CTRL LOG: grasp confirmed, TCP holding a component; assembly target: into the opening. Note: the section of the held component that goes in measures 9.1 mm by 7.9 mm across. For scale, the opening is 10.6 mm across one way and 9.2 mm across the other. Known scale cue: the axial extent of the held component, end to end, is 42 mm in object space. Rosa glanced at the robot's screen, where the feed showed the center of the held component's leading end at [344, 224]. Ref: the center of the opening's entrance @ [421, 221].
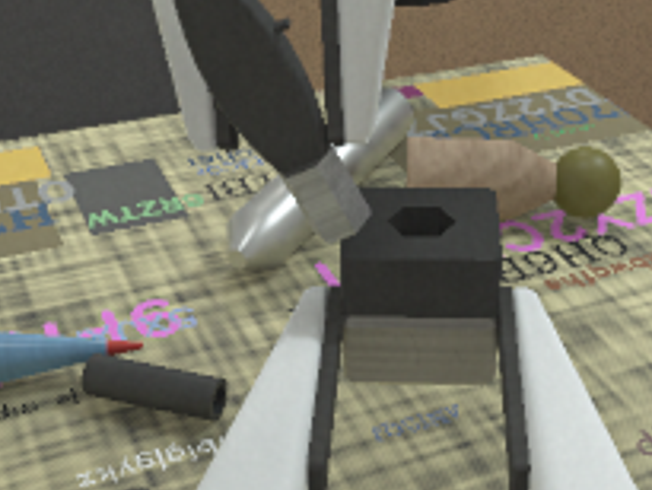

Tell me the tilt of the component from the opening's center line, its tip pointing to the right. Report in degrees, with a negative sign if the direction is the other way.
26
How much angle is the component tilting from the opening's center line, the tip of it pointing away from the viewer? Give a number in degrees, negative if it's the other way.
2
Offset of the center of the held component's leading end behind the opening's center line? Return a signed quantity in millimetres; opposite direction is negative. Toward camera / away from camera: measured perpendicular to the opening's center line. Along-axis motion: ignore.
-6
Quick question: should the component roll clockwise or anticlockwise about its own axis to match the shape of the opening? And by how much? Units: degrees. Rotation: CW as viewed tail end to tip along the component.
Anticlockwise, 1 degree
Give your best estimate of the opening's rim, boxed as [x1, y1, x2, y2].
[388, 206, 454, 236]
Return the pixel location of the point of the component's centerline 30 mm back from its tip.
[238, 47]
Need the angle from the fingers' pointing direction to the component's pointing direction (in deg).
40 degrees
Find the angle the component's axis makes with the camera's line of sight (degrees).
63 degrees
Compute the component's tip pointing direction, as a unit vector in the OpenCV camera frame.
[0.43, 0.73, 0.54]
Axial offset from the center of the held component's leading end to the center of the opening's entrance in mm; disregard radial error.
3 mm
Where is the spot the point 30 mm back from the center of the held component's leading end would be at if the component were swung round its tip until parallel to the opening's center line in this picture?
[338, 22]
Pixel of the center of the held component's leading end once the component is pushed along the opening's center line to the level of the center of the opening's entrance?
[344, 242]
